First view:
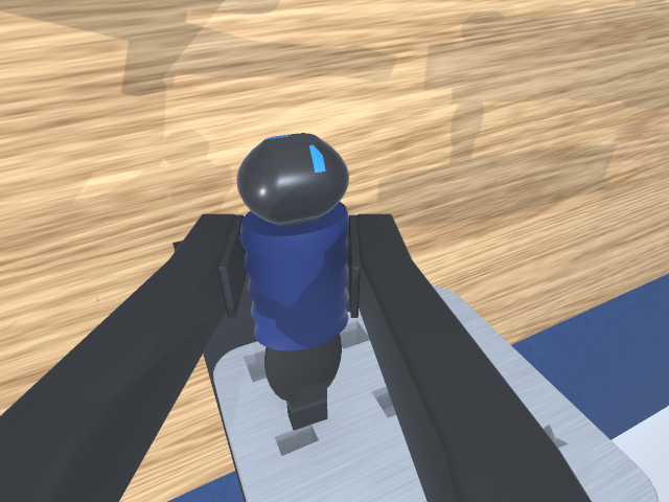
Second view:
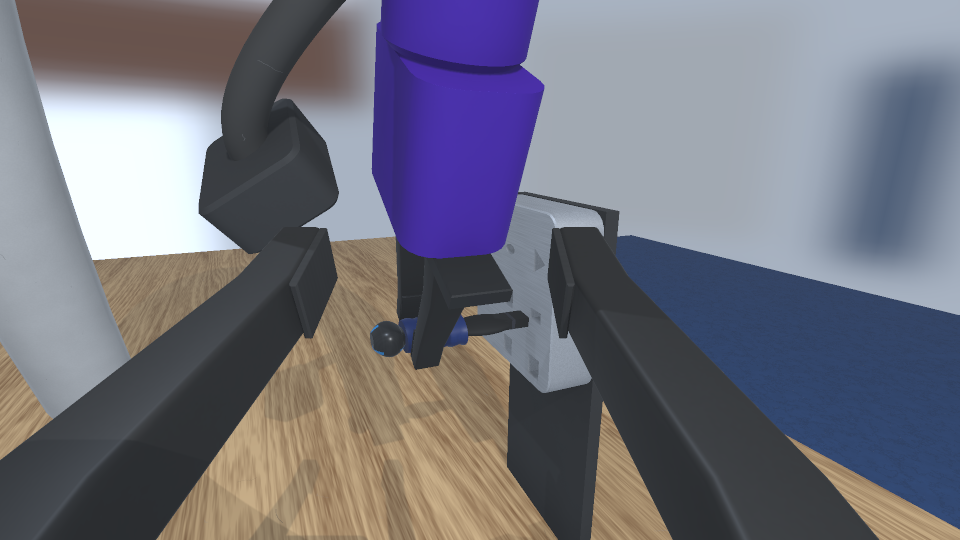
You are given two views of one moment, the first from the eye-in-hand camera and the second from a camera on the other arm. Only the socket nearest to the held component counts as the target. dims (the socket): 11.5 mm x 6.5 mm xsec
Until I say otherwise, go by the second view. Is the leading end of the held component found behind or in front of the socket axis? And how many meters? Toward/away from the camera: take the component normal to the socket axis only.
behind, 0.0053 m
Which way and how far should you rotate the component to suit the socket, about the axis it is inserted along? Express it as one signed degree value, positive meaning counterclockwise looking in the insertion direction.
+3.8°
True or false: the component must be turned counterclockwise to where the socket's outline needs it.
True
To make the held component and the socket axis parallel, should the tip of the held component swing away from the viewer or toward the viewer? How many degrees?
0.0°
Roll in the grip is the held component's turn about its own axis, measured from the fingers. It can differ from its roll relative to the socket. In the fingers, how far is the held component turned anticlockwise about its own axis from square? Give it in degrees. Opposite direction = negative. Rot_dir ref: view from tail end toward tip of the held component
+20.9
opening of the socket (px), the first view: (296, 438)
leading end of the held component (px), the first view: (307, 417)
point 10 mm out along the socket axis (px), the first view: (294, 418)
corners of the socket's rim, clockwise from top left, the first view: (274, 437), (310, 422), (319, 440), (281, 456)
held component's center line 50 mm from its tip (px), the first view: (300, 287)
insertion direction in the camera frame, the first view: [0.00, 0.82, 0.57]
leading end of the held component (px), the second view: (524, 318)
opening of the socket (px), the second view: (535, 315)
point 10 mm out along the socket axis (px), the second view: (519, 318)
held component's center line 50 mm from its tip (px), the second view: (439, 330)
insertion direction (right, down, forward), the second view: [0.92, -0.09, 0.38]
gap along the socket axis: 0.0042 m
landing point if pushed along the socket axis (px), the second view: (531, 317)
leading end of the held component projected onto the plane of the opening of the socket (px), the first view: (308, 425)
